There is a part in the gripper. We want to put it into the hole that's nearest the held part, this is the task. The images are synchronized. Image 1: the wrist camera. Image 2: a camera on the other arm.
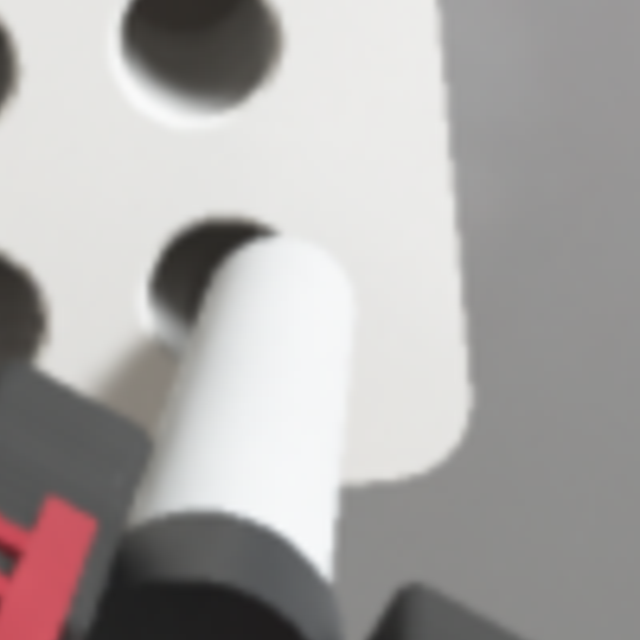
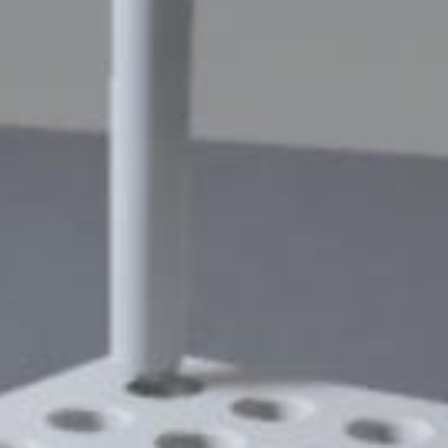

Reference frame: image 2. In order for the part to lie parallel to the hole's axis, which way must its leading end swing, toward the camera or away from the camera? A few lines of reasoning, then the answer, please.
If it were straight, the part would be seen about 74° from end-on
It's seen about 68° from end-on
Its back end leans 74 - 68 = 6° toward the camera, so its leading end points away from the camera
=> toward

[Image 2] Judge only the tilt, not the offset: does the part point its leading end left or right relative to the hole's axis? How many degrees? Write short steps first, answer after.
Leading end at (147, 365)
50 mm back along its center line: (151, 94)
If it were straight, that would be at (140, 88)
The difference has a component of 11.2 px right
At about 5.7 px/mm, that's 11.2 / 5.7 = 2.0 mm
Its back end leans asin(2.0 / 50) = 2° that way, so its leading end points left
=> 2 deg left

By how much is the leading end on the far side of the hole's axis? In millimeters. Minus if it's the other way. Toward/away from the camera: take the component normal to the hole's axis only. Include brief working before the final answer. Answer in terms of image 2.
Image 2: leading end at (147, 365), hole at (165, 386)
Image 1: leading end at (280, 309), hole at (223, 296)
Let g be the gap along the axis, d the offset away from image 2's camera, and s the offset to the right in image 2
s ≈ -3.5 mm
In image 2 it looks 4.1 mm out along the axis: 0.96 g + 0.28 d = 4.1
In image 1 it looks 1.9 mm out along the axis: 0.26 g + 0.81 d + 0.53 s = 1.9
Solving: g = 3.2 mm, d = 3.6 mm
=> 3.6
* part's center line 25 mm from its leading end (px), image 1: (266, 370)
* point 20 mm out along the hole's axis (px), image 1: (232, 356)
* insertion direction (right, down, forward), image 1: [-0.06, -0.24, 0.97]
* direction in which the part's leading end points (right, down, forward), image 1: [0.05, -0.18, 0.98]
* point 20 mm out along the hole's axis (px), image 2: (164, 281)
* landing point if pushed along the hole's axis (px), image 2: (147, 381)
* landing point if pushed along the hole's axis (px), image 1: (278, 300)

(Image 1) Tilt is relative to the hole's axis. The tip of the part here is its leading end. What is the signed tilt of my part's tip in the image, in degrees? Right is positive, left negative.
5°
